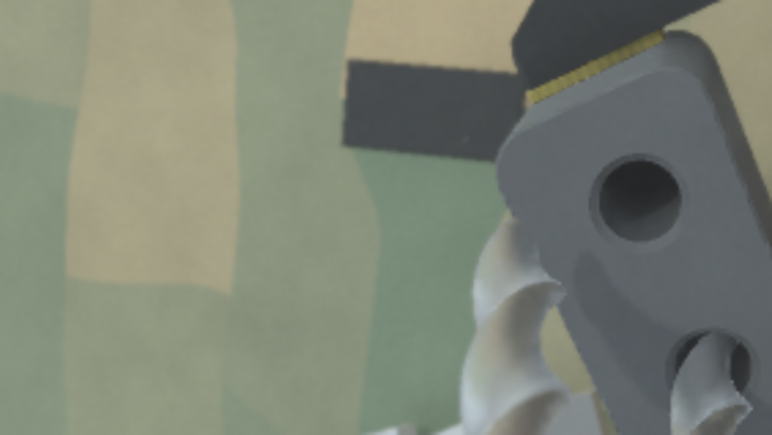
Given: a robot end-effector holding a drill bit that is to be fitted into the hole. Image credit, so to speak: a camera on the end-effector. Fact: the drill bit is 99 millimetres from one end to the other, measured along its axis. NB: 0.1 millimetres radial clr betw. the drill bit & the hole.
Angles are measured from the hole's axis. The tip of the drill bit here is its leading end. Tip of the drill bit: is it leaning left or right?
Left.
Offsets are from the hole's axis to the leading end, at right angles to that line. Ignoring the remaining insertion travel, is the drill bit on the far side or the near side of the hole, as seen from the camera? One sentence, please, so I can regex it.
It is on the far side.
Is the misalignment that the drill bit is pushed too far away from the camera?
Yes
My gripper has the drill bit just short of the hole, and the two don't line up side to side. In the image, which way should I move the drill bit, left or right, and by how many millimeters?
Right, 10.5 mm
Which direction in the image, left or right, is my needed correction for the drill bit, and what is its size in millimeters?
Right, 10.5 mm
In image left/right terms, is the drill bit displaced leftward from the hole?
Yes
